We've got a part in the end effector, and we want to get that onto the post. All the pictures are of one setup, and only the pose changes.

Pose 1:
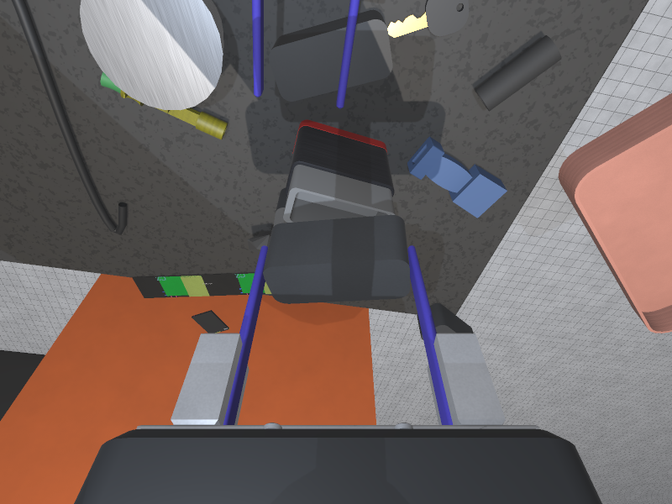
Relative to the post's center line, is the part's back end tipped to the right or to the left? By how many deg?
Left, 2°
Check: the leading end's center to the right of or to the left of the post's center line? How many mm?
0 mm
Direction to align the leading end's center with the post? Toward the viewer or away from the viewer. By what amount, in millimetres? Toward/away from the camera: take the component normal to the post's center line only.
Away, 1 mm
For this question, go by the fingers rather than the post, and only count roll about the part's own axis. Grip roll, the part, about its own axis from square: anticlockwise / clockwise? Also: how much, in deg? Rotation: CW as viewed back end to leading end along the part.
Anticlockwise, 8°

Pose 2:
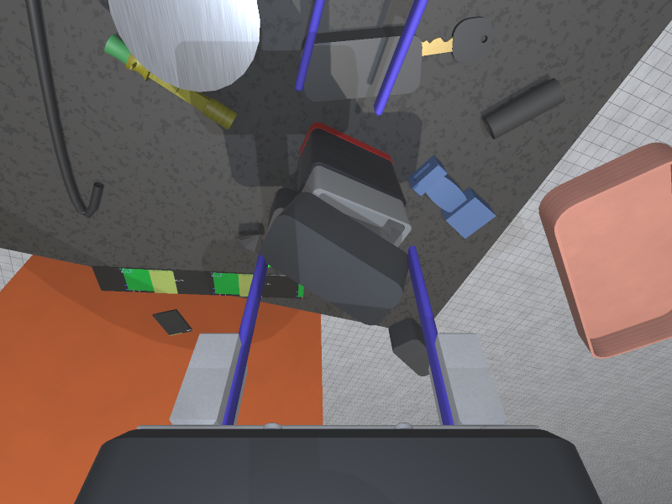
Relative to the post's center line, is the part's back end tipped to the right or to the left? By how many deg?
Left, 17°
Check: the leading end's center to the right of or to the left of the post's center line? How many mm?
Left, 7 mm
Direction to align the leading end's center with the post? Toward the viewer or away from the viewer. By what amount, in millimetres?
0 mm
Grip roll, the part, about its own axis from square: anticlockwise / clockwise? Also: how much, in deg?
Clockwise, 28°

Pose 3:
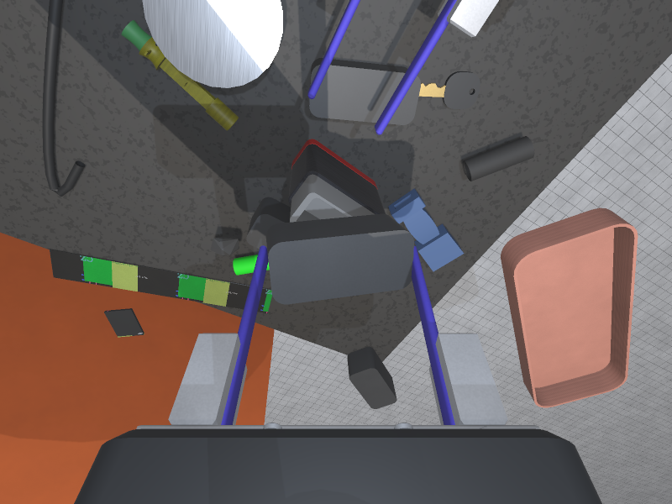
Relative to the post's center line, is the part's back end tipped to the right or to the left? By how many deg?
Right, 10°
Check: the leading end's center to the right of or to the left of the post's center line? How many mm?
Left, 6 mm
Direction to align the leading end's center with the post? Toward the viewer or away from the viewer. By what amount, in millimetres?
Away, 5 mm
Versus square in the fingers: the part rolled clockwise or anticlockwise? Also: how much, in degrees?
Anticlockwise, 2°

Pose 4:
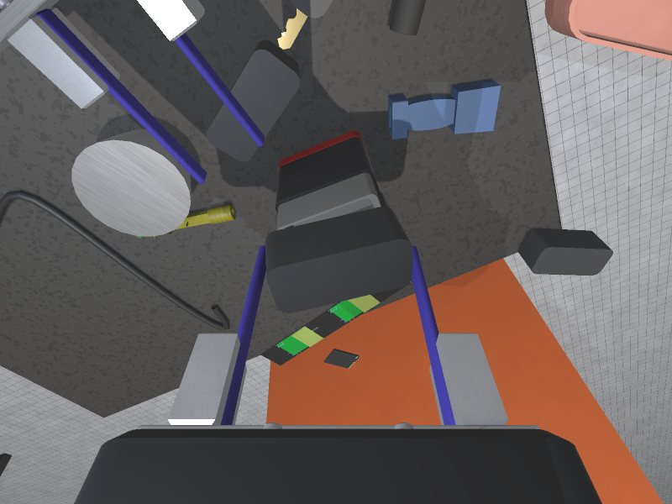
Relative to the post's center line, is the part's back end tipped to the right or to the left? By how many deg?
Right, 6°
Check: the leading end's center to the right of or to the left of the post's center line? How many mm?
0 mm
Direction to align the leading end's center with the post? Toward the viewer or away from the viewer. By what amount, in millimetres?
Away, 5 mm
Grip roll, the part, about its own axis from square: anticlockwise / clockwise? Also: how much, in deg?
Anticlockwise, 9°

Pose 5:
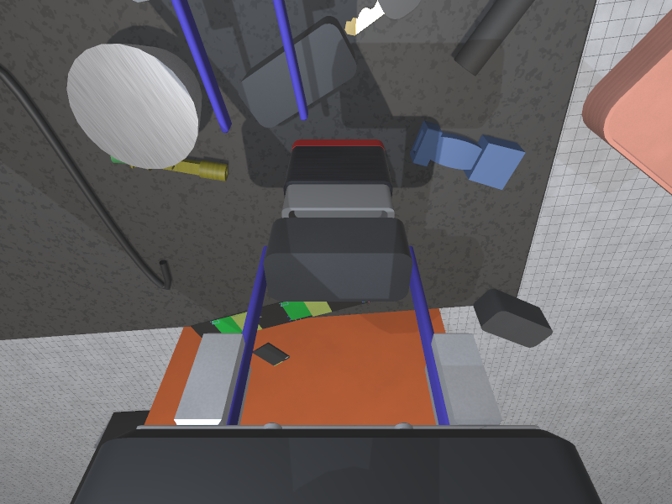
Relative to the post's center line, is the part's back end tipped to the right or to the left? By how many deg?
0°
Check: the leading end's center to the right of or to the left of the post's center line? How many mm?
0 mm
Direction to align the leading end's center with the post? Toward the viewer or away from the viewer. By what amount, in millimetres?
0 mm
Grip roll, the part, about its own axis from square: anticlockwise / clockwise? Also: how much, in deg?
0°

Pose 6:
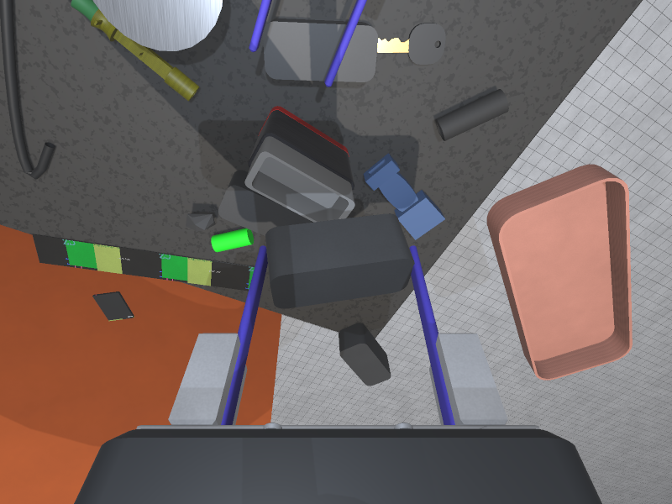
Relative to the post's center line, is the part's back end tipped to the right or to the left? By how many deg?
Right, 9°
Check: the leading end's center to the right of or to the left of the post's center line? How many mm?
Right, 16 mm
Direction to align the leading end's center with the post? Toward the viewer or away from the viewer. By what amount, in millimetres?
Toward, 10 mm
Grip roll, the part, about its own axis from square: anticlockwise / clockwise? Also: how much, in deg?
Clockwise, 2°

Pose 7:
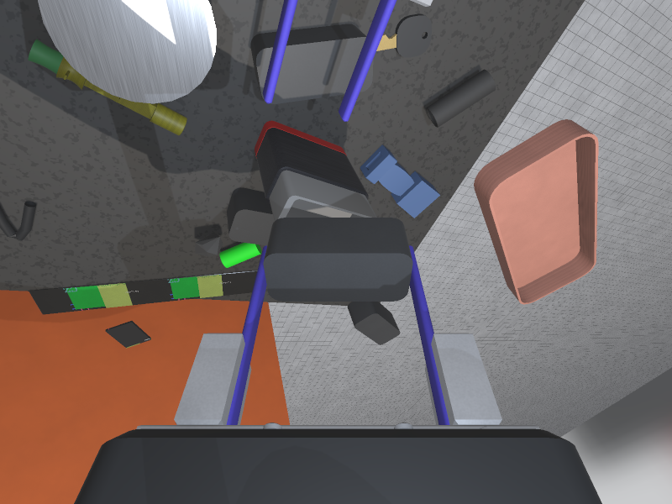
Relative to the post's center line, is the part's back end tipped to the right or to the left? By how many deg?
Left, 13°
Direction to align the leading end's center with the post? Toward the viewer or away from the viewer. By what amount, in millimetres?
Away, 8 mm
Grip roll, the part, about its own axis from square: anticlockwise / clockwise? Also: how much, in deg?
0°

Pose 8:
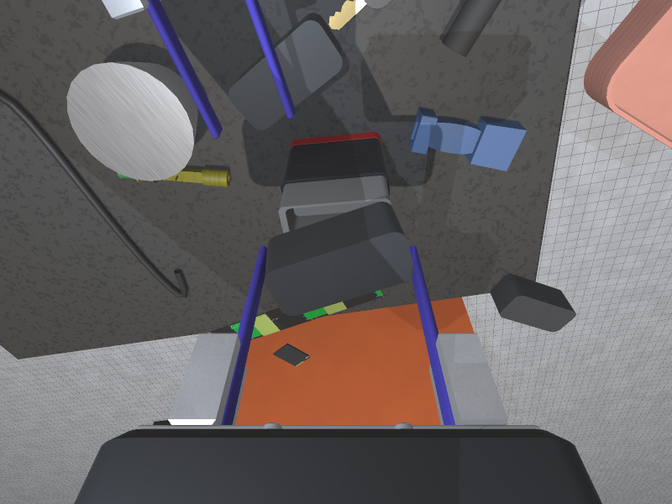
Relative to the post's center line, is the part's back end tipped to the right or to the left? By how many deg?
Right, 6°
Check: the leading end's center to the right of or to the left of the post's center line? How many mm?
0 mm
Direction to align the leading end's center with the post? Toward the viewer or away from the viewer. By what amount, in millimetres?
Toward, 3 mm
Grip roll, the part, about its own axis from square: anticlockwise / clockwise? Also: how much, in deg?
Anticlockwise, 18°
